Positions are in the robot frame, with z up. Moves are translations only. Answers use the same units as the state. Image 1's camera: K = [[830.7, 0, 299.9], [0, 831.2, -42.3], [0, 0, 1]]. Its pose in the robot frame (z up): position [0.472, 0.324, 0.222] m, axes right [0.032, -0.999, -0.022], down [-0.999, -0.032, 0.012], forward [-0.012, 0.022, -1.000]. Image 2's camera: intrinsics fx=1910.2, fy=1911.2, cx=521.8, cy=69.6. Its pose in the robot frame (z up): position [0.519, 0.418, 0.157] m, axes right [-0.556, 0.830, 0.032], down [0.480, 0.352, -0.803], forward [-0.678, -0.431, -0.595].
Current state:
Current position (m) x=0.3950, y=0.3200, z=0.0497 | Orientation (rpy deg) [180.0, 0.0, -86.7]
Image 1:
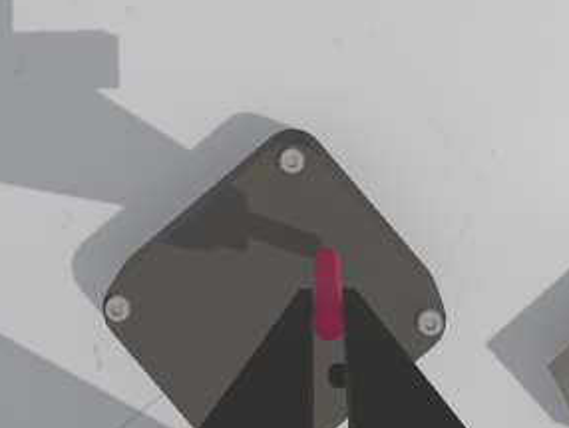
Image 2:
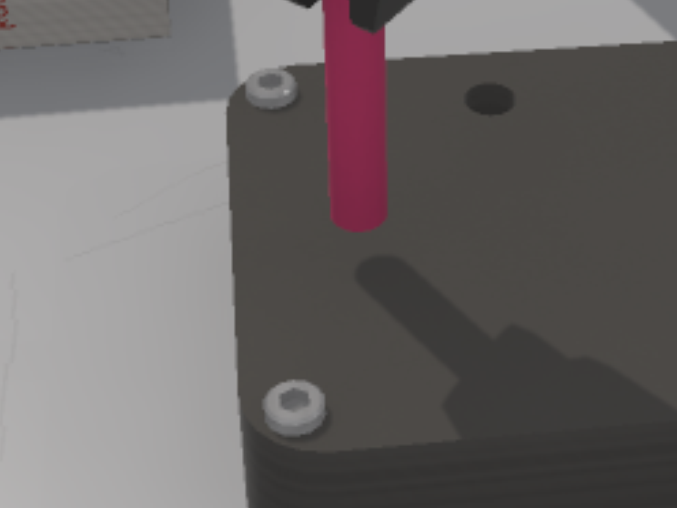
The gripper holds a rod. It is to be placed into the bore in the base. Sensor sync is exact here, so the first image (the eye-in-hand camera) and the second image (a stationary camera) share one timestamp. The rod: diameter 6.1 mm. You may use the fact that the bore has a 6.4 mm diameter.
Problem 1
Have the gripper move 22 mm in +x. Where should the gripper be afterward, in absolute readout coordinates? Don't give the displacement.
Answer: x=0.4170, y=0.3200, z=0.0497
